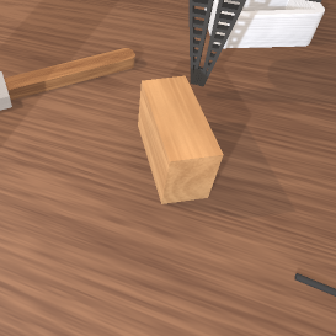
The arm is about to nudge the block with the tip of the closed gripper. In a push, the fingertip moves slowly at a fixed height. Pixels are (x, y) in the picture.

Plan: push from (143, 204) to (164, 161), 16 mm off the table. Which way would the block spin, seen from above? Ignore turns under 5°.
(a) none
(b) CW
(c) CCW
c
